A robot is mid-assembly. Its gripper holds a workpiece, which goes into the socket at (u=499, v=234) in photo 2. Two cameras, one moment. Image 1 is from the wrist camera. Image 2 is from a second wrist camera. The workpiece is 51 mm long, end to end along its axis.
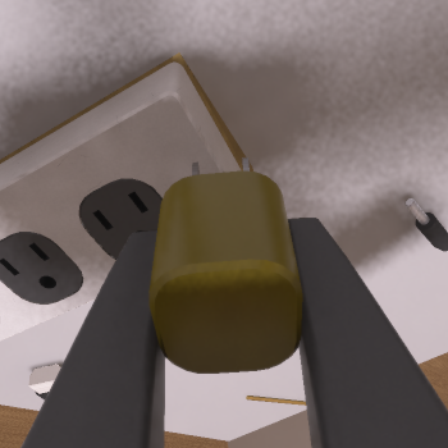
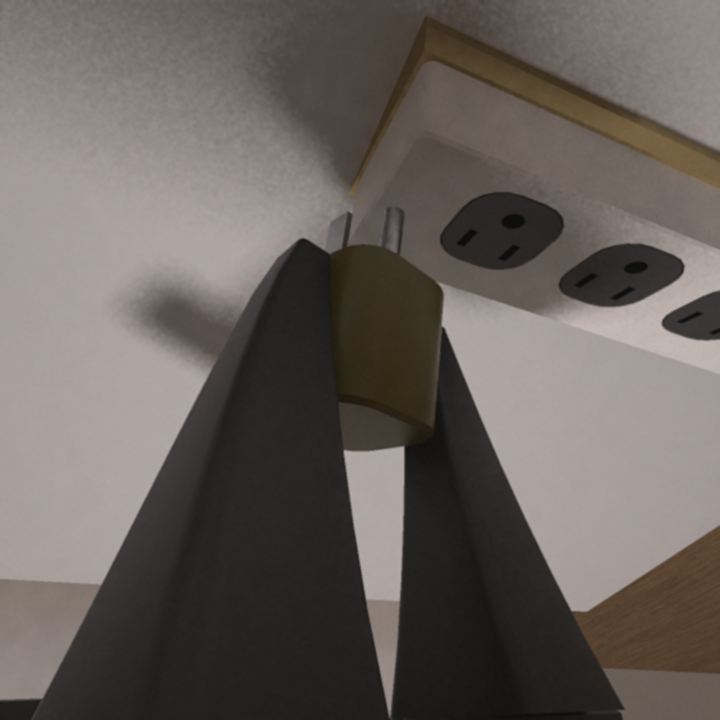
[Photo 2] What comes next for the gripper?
Turn the workpiece 23.2° counterclockwise, as seen from its rear end. Move the workpiece 29.8 mm right and 12.0 mm farther from the camera. Then push it straight in.
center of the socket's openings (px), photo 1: x=130, y=224
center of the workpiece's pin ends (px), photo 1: x=222, y=187
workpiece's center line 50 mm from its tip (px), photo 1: x=227, y=324
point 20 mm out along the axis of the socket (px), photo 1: x=121, y=266
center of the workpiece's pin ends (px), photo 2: x=376, y=222
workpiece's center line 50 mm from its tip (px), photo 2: x=346, y=426
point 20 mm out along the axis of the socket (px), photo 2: x=497, y=303
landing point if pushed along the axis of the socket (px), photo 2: x=379, y=196
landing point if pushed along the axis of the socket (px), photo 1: x=222, y=173
